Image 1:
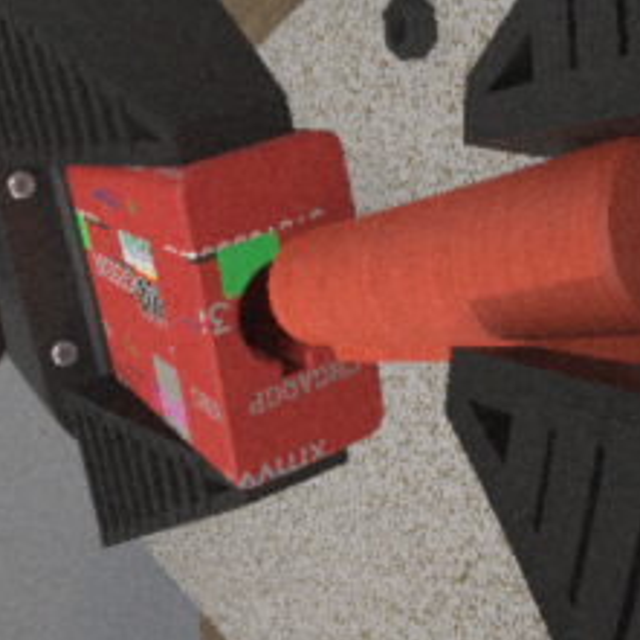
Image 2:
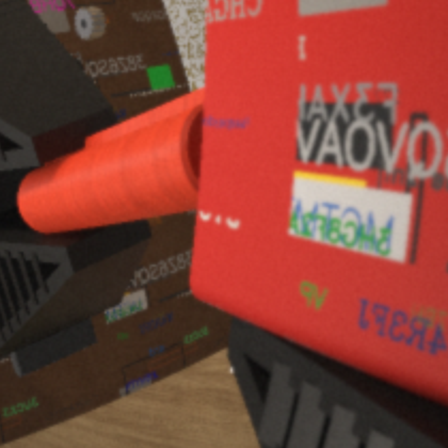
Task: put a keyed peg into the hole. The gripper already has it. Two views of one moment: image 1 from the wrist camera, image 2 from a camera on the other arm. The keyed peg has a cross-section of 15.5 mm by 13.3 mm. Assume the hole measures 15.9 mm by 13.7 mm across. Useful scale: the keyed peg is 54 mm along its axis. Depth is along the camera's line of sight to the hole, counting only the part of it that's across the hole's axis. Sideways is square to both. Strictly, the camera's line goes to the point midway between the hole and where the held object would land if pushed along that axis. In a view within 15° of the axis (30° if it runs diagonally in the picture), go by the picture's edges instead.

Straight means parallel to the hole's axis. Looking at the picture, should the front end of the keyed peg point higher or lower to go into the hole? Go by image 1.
higher
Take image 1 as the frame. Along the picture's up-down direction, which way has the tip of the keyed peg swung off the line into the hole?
Downward
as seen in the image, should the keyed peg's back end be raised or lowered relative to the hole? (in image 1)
it should be lowered.
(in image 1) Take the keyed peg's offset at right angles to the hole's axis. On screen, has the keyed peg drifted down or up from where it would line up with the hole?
Up
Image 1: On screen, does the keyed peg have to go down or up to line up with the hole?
Down
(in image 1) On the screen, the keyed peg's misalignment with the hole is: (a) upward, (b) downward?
(a) upward
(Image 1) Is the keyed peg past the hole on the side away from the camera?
No
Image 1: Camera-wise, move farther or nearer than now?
Farther
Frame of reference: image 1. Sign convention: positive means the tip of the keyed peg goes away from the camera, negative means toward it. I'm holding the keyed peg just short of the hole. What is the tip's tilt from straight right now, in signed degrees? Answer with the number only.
9
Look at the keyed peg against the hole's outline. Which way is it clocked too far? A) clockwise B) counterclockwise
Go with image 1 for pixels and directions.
B
